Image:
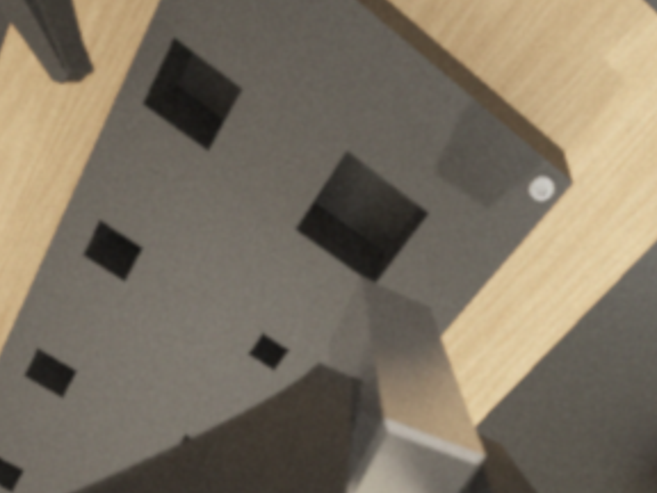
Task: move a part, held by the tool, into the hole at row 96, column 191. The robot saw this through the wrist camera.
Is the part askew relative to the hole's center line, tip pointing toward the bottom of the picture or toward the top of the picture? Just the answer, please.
down
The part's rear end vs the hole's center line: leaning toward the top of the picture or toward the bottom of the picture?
up
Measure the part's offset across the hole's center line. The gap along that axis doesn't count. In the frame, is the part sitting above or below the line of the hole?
Below
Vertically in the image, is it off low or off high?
Low
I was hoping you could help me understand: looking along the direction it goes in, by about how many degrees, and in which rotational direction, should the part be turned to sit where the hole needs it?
9° clockwise
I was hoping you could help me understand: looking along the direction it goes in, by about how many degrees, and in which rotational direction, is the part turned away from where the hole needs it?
9° counterclockwise
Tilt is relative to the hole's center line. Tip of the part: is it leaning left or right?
Left.
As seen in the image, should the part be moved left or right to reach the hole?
Left
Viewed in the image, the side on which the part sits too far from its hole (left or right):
Right
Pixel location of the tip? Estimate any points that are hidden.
(379,323)
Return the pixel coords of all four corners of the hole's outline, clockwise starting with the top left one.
(173,36), (242,88), (208,151), (141,104)
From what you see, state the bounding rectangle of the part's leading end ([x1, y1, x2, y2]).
[335, 281, 422, 362]
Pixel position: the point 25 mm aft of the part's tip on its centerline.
(389,374)
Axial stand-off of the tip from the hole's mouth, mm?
39.6 mm
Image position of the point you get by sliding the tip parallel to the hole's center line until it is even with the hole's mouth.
(398,254)
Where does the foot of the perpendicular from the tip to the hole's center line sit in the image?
(122,137)
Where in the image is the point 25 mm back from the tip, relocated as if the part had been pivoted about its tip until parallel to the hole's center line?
(362,382)
